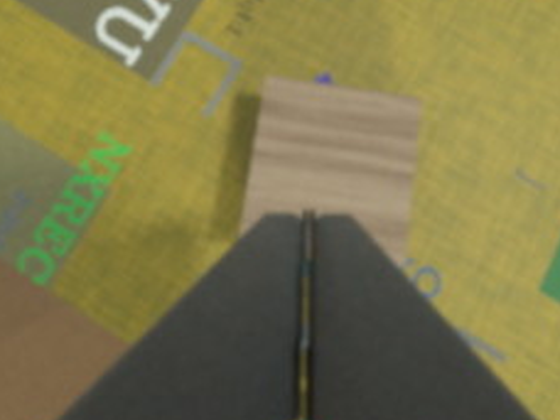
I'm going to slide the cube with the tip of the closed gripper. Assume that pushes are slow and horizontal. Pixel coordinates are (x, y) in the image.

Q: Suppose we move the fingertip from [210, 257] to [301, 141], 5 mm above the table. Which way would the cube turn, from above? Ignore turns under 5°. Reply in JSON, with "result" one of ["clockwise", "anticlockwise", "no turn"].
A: {"result": "clockwise"}
